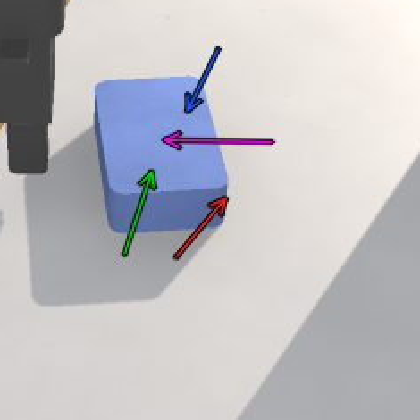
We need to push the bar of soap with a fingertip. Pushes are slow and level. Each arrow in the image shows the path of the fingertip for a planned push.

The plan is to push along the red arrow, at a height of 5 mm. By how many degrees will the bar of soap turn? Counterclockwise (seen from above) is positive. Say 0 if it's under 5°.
24
